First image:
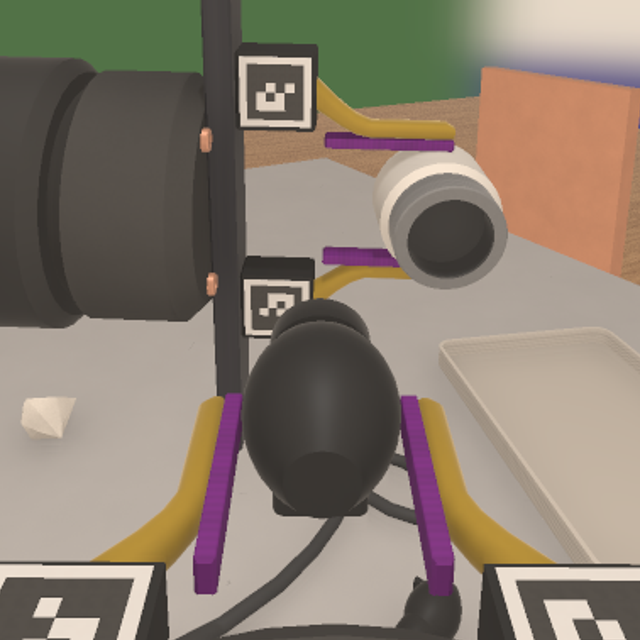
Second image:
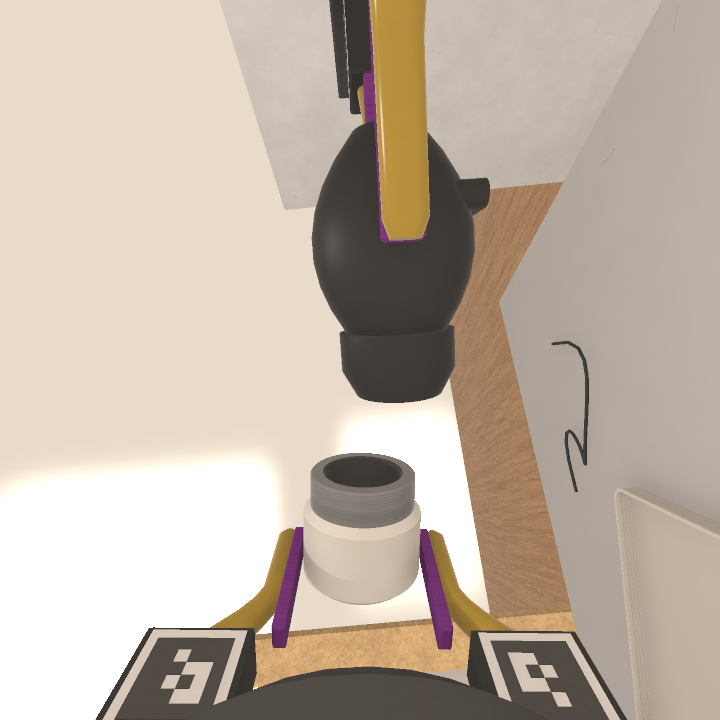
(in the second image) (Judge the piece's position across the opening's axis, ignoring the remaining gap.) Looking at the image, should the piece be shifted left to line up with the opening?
Yes
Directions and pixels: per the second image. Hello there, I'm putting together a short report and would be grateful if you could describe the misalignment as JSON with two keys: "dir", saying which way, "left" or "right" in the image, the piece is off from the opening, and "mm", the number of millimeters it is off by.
{"dir": "right", "mm": 6.1}
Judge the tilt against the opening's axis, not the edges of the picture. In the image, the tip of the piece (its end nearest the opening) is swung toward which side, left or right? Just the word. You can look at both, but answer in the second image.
right
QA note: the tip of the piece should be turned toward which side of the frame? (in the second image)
Left
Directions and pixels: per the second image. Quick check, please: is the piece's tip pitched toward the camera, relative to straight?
No
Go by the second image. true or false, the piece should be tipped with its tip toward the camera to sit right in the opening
true
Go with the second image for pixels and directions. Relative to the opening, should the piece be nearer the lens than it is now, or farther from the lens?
Farther
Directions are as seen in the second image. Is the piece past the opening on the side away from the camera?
No
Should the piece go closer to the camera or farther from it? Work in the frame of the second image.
Farther
